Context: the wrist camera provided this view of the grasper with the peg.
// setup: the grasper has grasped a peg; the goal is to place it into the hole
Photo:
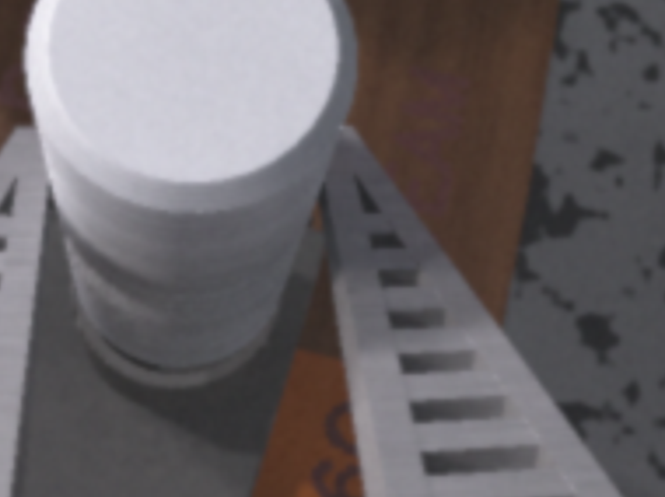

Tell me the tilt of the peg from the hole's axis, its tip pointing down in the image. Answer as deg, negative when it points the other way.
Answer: 0.0

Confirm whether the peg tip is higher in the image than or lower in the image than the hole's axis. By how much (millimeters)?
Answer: 5.1 mm lower

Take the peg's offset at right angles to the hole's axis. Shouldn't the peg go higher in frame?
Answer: Yes
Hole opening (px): (176, 284)
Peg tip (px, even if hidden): (179, 267)
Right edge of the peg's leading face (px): (268, 266)
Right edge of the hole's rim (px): (268, 283)
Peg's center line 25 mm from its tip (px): (182, 216)
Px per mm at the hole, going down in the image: 6.0

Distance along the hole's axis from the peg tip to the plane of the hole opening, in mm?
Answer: Unclear when looking along the axis: probably 18 to 41 mm. A side view would help.
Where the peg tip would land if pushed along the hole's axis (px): (176, 315)
